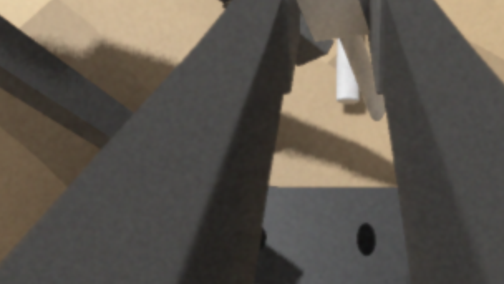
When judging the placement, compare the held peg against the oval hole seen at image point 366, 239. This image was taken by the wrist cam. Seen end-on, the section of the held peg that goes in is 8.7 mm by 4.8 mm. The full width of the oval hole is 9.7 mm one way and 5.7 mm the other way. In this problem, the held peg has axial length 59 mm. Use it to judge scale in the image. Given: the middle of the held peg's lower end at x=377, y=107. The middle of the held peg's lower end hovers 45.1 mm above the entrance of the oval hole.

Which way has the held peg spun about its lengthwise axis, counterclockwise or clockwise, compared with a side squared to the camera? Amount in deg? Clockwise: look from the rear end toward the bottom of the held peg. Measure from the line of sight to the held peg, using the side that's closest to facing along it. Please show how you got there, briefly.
Across its bottom, its midline runs from x=370, y=108 to x=384, y=106
Square to the camera, that would run from x=370, y=110 to x=383, y=104
So it's rolled about 16° clockwise
Answer: clockwise, 16°
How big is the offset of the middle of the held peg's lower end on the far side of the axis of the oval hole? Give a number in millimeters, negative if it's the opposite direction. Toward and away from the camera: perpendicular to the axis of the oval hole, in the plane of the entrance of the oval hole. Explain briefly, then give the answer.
Bottom at x=377, y=107, oval hole at x=366, y=239
Gap along the axis ≈ 45.1 mm
Pushed straight in, it lands at x=369, y=176
Its miss has a component of 62.5 px away from the camera
Scale that way ≈ 3.17 px/mm
Offset = 62.5 / 3.17 = 19.7 mm
Answer: 19.7
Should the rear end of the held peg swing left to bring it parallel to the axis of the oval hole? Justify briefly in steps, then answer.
Bottom at x=377, y=107
30 mm back along its center line: x=353, y=45
If it were straight, that would be at x=384, y=44
The difference has a component of 30.1 px left
At about 4.28 px/mm, that's 30.1 / 4.28 = 7.0 mm
Its rear end leans asin(7.0 / 30) = 13° that way, so its bottom points right
Answer: no
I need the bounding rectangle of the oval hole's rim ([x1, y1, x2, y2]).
[357, 223, 375, 255]
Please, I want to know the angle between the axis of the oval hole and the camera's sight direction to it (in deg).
19°
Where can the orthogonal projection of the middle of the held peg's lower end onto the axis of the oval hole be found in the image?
x=373, y=178
